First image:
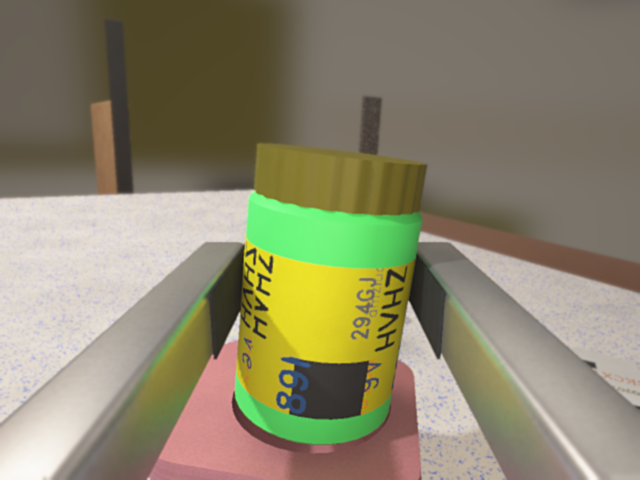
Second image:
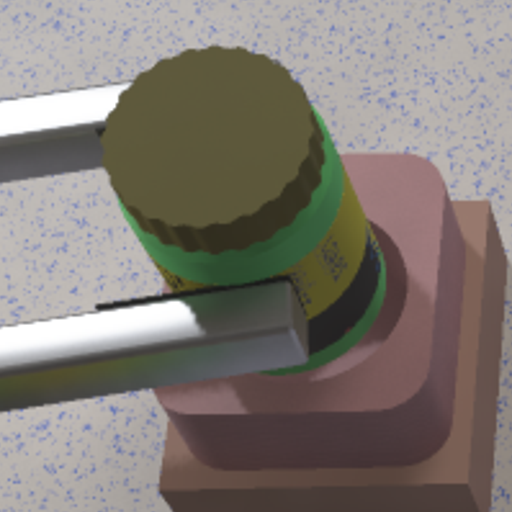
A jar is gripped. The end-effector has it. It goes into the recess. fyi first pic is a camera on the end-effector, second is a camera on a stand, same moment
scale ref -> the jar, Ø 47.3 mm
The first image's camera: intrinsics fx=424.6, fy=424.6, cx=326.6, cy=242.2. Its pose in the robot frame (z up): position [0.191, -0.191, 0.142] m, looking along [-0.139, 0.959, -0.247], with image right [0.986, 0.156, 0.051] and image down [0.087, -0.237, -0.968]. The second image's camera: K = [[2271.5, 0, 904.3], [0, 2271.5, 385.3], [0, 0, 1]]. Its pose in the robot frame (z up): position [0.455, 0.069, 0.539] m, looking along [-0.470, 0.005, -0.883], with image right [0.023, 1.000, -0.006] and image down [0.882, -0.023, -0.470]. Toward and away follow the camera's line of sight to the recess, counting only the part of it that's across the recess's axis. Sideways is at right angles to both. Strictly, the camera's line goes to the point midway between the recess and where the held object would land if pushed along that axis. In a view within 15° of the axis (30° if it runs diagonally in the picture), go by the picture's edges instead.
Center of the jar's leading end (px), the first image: (312, 395)
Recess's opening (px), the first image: (311, 396)
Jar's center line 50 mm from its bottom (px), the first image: (331, 239)
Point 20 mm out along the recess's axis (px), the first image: (314, 338)
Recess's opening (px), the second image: (305, 293)
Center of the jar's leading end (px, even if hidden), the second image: (290, 290)
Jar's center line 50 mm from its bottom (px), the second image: (236, 189)
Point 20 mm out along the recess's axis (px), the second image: (285, 250)
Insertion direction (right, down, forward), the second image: [0.01, 0.47, 0.88]
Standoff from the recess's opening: 2.5 mm
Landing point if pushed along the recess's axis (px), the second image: (292, 295)
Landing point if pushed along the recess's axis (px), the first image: (312, 402)
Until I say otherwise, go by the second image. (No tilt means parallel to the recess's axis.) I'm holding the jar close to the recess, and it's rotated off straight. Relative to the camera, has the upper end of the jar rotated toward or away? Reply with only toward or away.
toward
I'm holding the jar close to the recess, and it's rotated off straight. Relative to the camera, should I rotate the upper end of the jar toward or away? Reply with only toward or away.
away
